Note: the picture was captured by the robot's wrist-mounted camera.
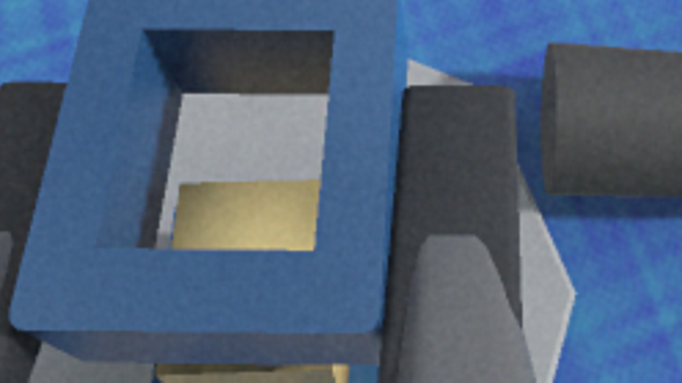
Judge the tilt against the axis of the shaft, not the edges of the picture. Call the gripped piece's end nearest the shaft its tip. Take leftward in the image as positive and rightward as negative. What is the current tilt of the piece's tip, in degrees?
-4°
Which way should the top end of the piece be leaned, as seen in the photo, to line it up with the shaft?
Right
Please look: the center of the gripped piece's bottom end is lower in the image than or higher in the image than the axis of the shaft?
Higher
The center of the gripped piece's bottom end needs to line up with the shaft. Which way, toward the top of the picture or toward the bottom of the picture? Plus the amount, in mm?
5.2 mm down
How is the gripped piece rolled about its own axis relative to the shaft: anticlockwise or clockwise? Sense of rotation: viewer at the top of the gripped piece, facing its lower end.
Clockwise
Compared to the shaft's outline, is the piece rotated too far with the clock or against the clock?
with
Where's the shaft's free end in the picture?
x=252, y=271
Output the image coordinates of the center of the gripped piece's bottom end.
x=255, y=187
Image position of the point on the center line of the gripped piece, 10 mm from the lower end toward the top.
x=235, y=154
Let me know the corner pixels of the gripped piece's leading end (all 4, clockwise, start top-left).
x=141, y=39, x=409, y=41, x=393, y=366, x=72, y=362
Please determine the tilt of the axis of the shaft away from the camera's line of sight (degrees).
12
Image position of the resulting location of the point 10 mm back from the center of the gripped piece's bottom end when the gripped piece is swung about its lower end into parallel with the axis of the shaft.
x=243, y=154
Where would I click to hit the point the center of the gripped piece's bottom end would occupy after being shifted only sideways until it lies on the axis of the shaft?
x=245, y=256
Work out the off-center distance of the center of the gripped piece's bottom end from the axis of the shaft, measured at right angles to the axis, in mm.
5.2
